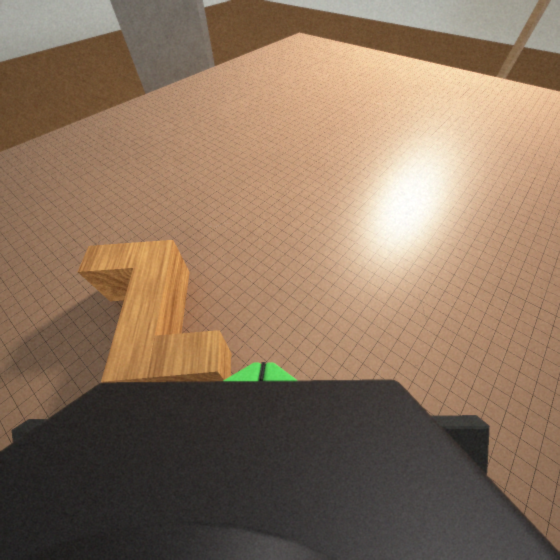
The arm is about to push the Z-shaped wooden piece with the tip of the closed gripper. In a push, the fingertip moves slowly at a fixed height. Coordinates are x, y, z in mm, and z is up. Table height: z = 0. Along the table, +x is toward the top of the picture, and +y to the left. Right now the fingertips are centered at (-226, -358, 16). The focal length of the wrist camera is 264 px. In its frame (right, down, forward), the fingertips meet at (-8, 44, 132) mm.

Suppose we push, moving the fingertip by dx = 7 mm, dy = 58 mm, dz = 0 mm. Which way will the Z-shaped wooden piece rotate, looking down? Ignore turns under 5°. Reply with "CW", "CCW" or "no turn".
CW
